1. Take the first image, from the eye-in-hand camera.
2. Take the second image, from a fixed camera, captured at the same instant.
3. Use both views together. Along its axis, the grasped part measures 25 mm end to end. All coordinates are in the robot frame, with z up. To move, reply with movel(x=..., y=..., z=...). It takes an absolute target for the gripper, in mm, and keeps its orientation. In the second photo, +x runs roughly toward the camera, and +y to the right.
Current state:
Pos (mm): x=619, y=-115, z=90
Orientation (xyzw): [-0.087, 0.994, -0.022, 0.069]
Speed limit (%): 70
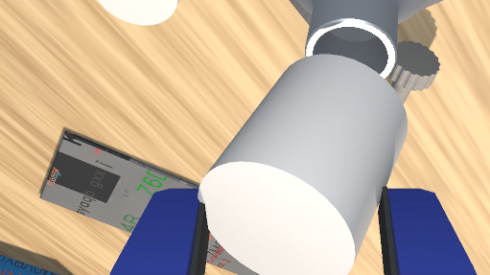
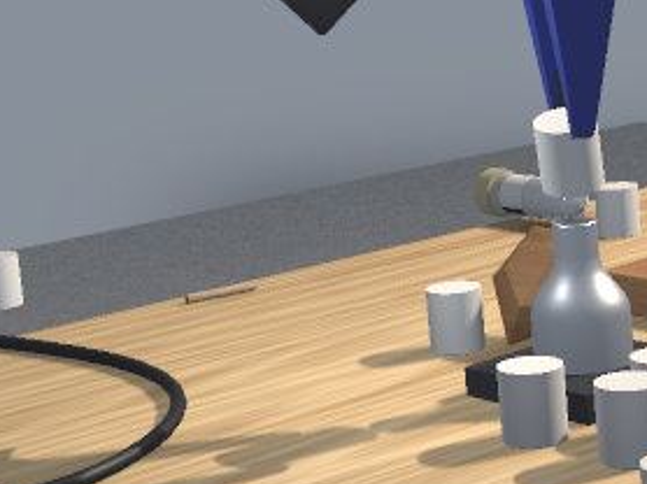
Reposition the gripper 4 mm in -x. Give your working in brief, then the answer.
Now at x=619, y=-115, z=90
Move by x=-4, y=0, z=0
x: 619 - 4 = 615
y: -115 + 0 = -115
z: 90 + 0 = 90
=> movel(x=615, y=-115, z=90)
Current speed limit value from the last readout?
70%
